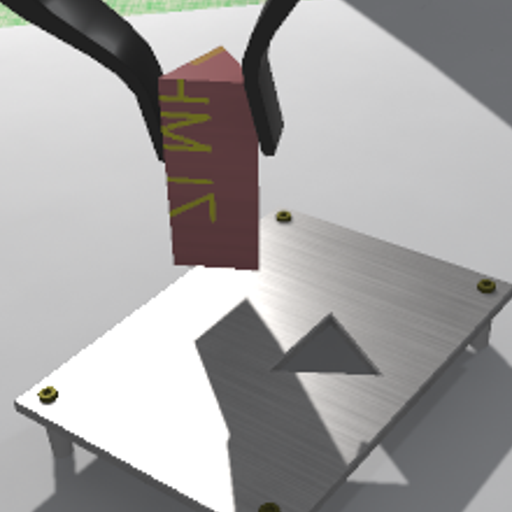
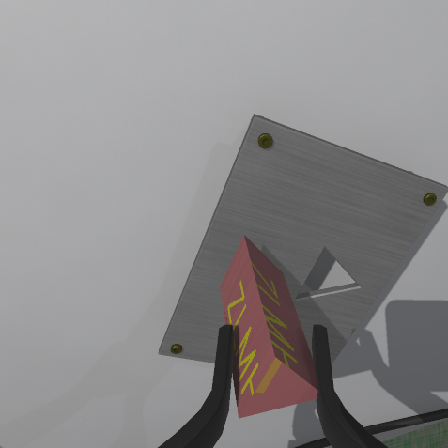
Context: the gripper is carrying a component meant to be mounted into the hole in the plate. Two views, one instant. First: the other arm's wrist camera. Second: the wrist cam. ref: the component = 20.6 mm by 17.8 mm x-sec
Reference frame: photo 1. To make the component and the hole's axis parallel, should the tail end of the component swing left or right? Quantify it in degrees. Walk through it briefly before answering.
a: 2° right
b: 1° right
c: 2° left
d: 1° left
Tip at (220,253)
30 mm back along its center line: (215,138)
If it were straight, that would be at (209,136)
The difference has a component of 5.9 px right
At about 4.57 px/mm, that's 5.9 / 4.57 = 1.3 mm
Its tail end leans asin(1.3 / 30) = 2° that way, so its tip points left
Answer: c
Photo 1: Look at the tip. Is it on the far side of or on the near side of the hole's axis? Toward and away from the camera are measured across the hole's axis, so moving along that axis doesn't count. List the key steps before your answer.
Photo 1: tip at (220,253), hole at (326,351)
Photo 2: tip at (249,265), hole at (327,279)
Let g be the gap along the axis, d the offset away from photo 1's camera, and s the offset to the right in photo 1
s ≈ -23.6 mm
In photo 1 it looks 23.7 mm out along the axis: 0.78 g + 0.63 d + 0.04 s = 23.7
In photo 2 it looks -12.8 mm out along the axis: 0.68 g - 0.73 d + 0.08 s = -12.8
Solving: g = 11.1 mm, d = 25.3 mm
Answer: far side
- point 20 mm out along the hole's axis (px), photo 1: (326,278)
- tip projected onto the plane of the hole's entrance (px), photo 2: (245,244)
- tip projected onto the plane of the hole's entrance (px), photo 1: (224,292)
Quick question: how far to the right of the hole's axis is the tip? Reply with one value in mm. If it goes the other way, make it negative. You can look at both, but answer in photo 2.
-23.8
